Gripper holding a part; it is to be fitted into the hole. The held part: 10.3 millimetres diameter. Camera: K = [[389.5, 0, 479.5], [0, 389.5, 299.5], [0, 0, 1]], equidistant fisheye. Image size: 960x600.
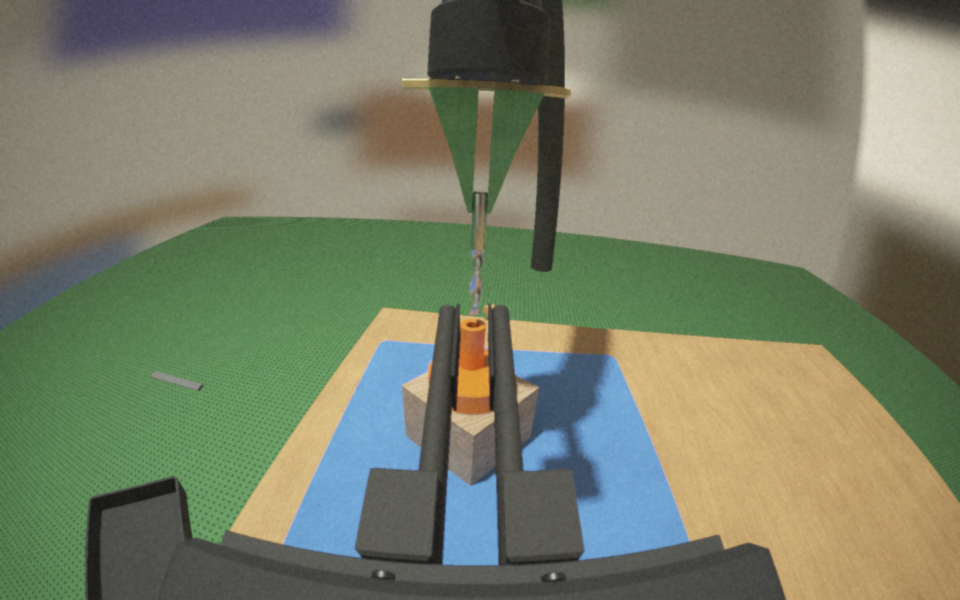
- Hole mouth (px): (473, 324)
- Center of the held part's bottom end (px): (474, 313)
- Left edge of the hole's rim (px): (466, 323)
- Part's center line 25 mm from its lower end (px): (476, 282)
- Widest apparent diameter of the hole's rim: 14 px
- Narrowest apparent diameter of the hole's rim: 6 px
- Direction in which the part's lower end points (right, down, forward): [-0.05, 0.91, 0.41]
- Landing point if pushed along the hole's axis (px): (474, 323)
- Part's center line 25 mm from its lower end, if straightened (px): (476, 282)

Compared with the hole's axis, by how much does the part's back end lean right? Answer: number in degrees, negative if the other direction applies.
0
